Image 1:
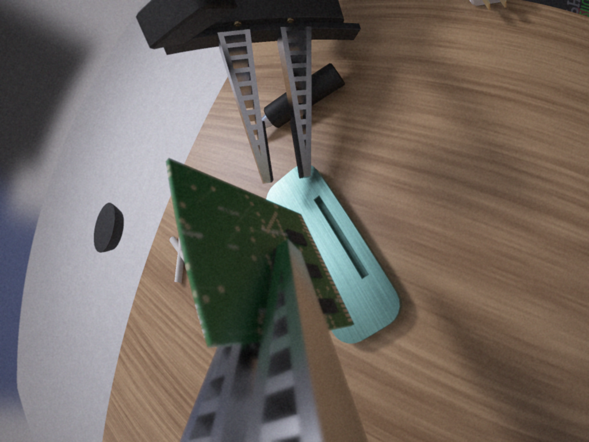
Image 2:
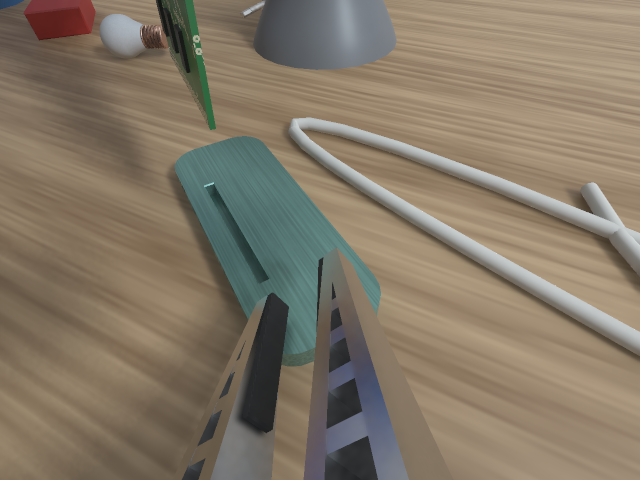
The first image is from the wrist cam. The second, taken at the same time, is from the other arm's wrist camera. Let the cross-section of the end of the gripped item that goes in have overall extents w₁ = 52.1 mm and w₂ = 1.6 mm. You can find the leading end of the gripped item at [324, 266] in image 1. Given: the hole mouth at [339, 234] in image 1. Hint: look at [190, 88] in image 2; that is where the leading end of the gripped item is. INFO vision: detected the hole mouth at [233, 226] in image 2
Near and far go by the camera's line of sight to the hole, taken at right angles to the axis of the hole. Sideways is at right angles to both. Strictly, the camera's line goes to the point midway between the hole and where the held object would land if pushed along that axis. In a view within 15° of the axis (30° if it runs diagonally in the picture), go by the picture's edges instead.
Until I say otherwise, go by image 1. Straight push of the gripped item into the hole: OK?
No. Swing the gripped item's tail end 2° toward the top of the picture and 4° toward the viewer, pivoting on its leading end. Roll it 3° anticlockwise, as seen from its tail end. Shift the gripped item 16.1 mm toward the top of the picture and 17.4 mm away from the viewer. Then slide it straight in.
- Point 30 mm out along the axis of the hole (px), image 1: [315, 221]
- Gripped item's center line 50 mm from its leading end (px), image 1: [234, 248]
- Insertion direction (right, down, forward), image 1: [0.50, 0.23, 0.83]
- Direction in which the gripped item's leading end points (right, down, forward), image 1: [0.57, 0.22, 0.80]
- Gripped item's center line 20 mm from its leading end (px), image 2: [174, 15]
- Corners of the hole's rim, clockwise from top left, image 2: [204, 186], [213, 183], [269, 277], [258, 282]
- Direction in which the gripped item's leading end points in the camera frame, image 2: [-0.06, 0.67, 0.74]
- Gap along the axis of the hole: 39.6 mm
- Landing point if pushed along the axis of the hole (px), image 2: [220, 186]
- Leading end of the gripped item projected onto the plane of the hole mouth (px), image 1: [356, 274]

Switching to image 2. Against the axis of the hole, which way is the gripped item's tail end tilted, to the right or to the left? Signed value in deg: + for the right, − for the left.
4
